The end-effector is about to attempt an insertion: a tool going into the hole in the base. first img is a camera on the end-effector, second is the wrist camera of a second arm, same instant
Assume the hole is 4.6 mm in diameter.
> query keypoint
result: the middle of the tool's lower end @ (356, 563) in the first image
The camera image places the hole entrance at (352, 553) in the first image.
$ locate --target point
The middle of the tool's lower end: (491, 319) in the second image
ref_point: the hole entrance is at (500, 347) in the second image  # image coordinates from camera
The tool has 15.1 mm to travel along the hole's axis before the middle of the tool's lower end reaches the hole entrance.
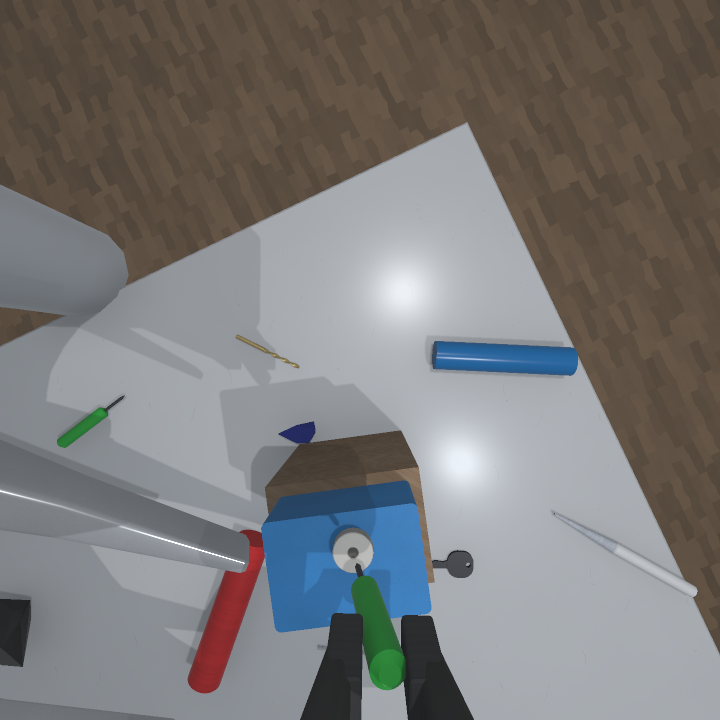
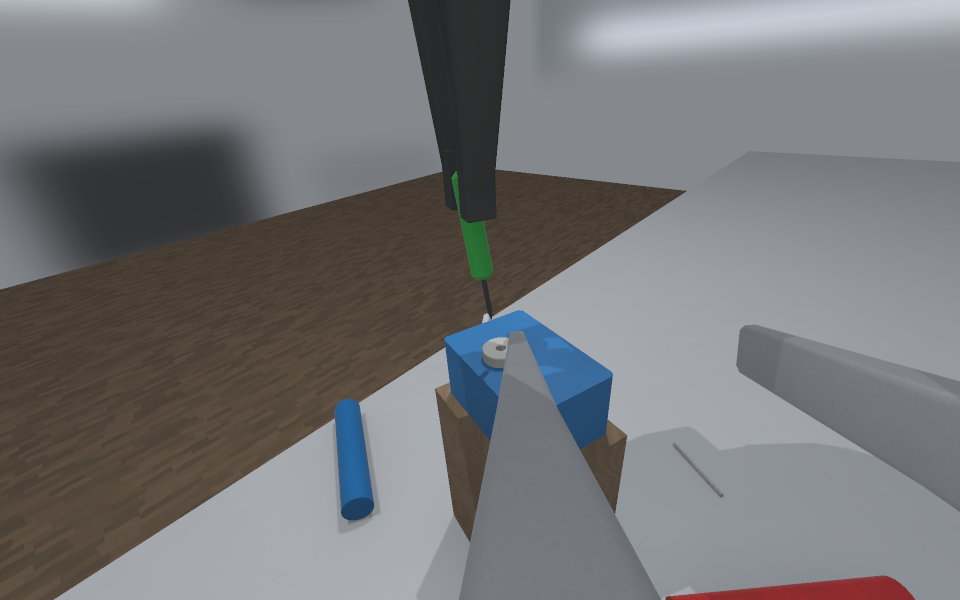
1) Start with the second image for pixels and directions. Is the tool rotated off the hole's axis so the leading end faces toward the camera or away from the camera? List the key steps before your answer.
Leading end at (491, 319)
30 mm back along its center line: (479, 256)
If it were straight, that would be at (488, 257)
The difference has a component of 2.9 px away from the camera
At about 0.93 px/mm, that's 2.9 / 0.93 = 3.1 mm
Its back end leans asin(3.1 / 30) = 6° that way, so its leading end points toward the camera
Answer: Toward

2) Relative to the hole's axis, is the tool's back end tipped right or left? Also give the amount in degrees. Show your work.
Leading end at (491, 319)
30 mm back along its center line: (479, 256)
If it were straight, that would be at (488, 257)
The difference has a component of 9.1 px left
At about 2.39 px/mm, that's 9.1 / 2.39 = 3.8 mm
Its back end leans asin(3.8 / 30) = 7° that way, so its leading end points right
Answer: 7° left

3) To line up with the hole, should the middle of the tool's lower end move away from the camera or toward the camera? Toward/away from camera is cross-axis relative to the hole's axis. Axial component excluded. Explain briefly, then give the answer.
The second image: leading end at (491, 319), hole at (500, 347)
The first image: leading end at (356, 563), hole at (352, 553)
Let g be the gap along the axis, d the offset away from the second image's camera, and s the offset to the right in the second image
s ≈ -3.6 mm
In the second image it looks 12.7 mm out along the axis: 0.81 g + 0.58 d + 0.01 s = 12.7
In the first image it looks 1.9 mm across the axis (right is positive): 0.95 d - 0.32 s = 1.9
Solving: g = 15.2 mm, d = 0.8 mm
Answer: Toward

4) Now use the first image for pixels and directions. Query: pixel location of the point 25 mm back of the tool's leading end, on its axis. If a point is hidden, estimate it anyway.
(366, 594)

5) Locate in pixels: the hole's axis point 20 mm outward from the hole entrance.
(351, 577)

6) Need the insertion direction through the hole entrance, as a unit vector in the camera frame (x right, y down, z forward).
[0.02, 0.00, 1.00]

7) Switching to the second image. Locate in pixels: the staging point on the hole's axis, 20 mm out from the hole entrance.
(499, 310)

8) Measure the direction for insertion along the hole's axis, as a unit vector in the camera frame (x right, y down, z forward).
[0.06, 0.88, 0.48]

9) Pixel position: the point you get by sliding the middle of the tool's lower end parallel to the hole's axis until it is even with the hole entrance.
(493, 346)

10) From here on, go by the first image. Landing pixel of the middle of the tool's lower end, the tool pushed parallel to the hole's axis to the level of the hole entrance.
(357, 546)

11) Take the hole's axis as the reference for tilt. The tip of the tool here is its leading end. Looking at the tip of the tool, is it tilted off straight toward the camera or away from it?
Away

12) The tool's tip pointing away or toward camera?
away

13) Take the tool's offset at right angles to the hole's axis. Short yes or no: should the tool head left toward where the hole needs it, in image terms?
Yes

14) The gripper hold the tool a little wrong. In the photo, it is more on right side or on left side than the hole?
Right side
